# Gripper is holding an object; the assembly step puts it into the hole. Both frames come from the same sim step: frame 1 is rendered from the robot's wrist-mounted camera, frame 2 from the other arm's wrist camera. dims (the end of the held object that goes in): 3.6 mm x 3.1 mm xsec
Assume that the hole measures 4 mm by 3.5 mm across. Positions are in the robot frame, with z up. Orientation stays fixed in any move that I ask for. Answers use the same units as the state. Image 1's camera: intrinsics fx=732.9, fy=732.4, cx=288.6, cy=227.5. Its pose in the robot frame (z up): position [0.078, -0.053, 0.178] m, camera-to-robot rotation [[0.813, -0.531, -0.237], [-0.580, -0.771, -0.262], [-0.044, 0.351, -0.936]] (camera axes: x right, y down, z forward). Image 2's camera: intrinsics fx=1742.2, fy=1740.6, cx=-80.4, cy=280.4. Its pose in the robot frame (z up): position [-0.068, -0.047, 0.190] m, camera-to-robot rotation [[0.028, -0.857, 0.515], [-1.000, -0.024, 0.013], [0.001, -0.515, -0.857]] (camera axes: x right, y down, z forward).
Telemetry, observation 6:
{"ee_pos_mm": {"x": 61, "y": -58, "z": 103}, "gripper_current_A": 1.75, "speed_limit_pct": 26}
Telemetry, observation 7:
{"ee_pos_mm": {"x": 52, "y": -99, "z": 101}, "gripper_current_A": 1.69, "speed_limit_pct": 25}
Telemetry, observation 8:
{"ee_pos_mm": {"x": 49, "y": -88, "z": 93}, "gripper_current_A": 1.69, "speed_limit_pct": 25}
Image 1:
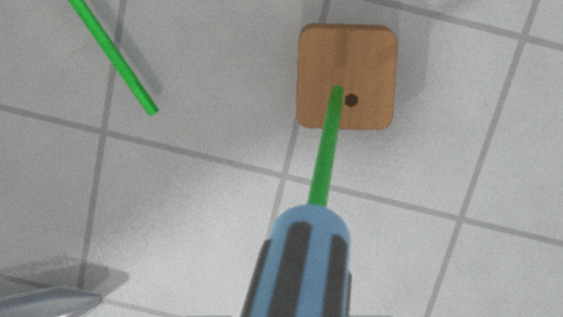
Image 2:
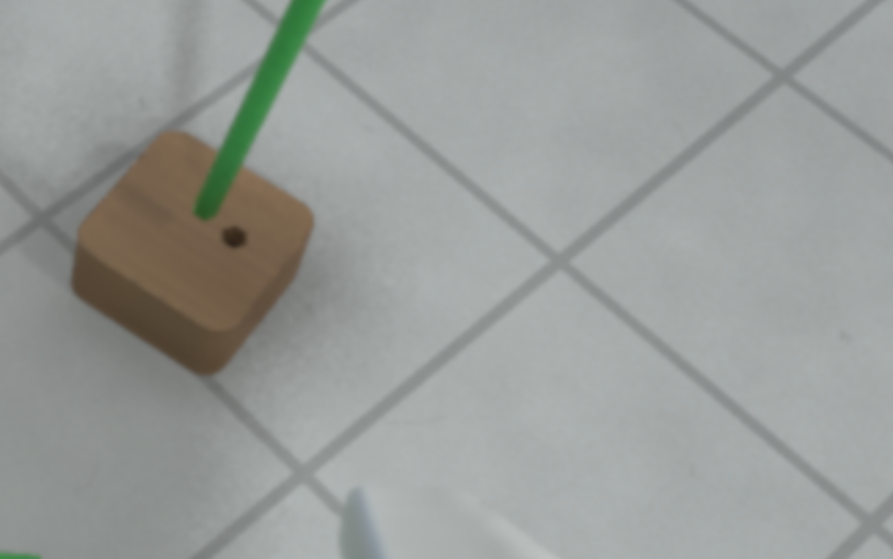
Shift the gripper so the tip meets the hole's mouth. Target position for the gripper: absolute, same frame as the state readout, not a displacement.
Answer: {"x": 50, "y": -93, "z": 85}
